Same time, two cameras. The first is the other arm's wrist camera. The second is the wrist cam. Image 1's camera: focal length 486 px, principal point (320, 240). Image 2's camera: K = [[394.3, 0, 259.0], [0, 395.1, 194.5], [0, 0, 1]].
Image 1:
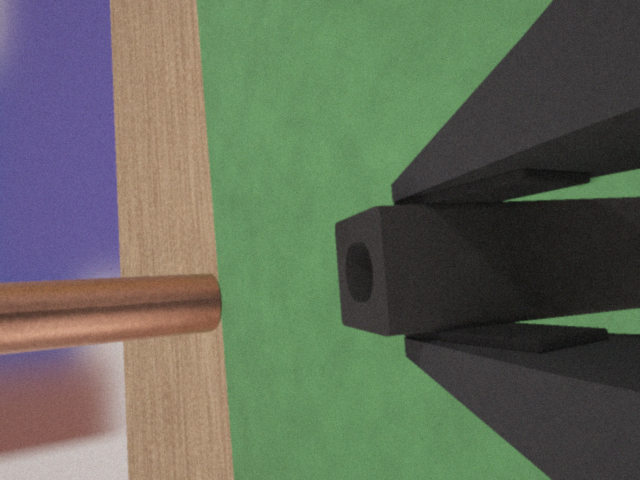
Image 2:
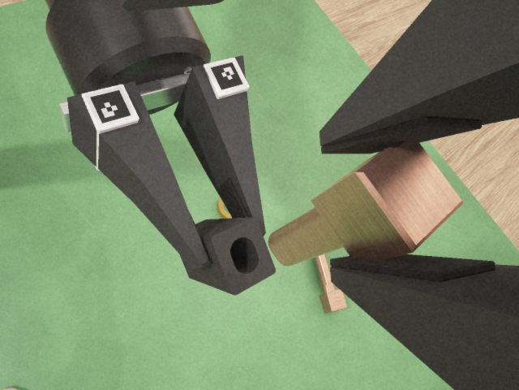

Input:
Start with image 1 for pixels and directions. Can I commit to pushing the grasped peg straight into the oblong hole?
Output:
Not yet. Tilt the grasped peg's tail end 15° to the far side, pivoting on its tip. Turn it 9° clockwise, as seen from its tail end. Shift the grasped peg 3.7 mm toward the top of the picture and 3.5 mm to the far side. Then slide it straight in.
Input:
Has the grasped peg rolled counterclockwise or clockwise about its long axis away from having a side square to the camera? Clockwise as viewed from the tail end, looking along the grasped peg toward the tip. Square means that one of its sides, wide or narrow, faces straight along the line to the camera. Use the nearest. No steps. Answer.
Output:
counterclockwise
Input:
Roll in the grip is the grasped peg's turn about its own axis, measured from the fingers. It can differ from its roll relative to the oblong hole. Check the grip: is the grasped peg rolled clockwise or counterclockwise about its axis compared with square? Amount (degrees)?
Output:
28° counterclockwise
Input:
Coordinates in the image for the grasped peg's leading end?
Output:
(209, 303)
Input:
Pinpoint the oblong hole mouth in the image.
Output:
(358, 272)
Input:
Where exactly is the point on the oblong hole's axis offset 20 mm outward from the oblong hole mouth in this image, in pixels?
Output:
(260, 279)
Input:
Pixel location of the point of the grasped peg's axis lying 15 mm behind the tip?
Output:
(120, 310)
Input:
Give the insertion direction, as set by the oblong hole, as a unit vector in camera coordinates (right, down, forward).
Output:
[0.96, -0.05, 0.27]
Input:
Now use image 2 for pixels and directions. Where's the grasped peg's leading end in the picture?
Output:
(283, 248)
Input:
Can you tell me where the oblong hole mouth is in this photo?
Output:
(244, 255)
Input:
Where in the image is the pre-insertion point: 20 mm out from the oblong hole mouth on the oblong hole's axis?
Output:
(266, 258)
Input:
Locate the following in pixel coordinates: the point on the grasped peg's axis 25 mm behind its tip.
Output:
(314, 233)
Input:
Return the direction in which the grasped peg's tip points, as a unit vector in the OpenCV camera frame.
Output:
[-0.34, 0.30, 0.89]
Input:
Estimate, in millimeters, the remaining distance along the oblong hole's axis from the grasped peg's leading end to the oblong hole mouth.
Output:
30.0 mm
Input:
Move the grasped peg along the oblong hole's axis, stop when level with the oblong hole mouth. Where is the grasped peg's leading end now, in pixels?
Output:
(248, 244)
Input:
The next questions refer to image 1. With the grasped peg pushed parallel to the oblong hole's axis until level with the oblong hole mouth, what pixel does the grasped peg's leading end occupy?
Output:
(365, 290)
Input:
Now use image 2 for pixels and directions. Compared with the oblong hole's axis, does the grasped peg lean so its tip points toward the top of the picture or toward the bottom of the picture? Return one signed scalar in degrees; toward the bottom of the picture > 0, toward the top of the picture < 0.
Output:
+12
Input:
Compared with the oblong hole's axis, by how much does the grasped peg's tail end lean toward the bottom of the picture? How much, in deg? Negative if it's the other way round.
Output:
-12
